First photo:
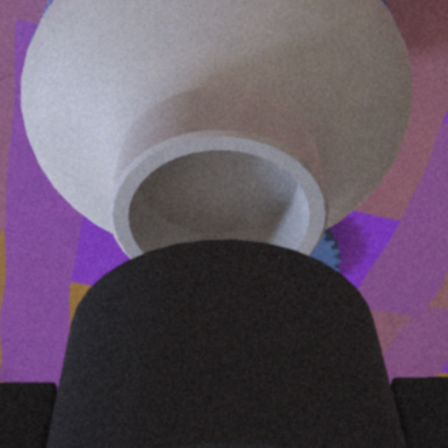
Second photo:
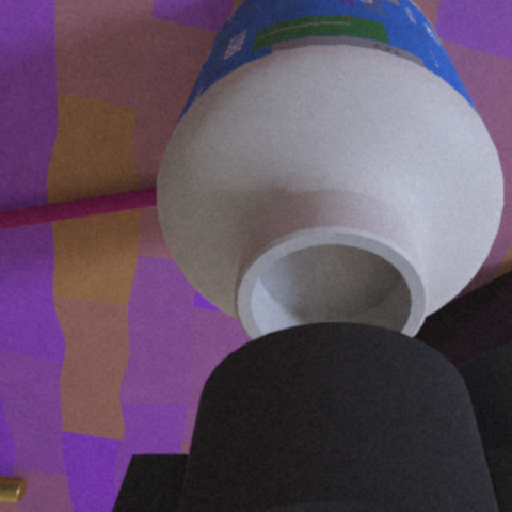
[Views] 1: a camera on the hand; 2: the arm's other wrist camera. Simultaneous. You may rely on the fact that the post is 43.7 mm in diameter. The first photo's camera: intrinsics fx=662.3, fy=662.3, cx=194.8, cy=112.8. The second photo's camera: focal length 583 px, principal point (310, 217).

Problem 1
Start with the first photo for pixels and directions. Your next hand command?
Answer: It's lined up and straight, so push it straight on.
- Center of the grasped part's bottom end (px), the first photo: (221, 345)
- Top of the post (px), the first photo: (218, 221)
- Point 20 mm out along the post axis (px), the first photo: (220, 302)
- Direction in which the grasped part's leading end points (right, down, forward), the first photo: [0.01, -0.57, 0.82]
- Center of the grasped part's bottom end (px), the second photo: (333, 416)
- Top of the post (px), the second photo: (331, 307)
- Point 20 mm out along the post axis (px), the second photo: (333, 379)
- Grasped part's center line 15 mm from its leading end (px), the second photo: (335, 495)
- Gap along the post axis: 28.6 mm
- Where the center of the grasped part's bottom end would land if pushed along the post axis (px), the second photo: (331, 307)
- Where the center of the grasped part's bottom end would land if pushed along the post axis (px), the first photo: (218, 221)
